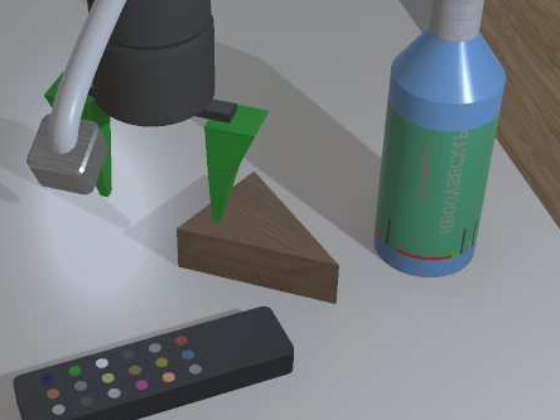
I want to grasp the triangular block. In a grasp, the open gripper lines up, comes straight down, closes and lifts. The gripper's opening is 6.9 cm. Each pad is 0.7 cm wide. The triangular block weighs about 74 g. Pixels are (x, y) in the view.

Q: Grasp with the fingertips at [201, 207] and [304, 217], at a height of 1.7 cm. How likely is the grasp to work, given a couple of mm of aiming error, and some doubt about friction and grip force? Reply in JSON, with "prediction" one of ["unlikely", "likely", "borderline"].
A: {"prediction": "borderline"}
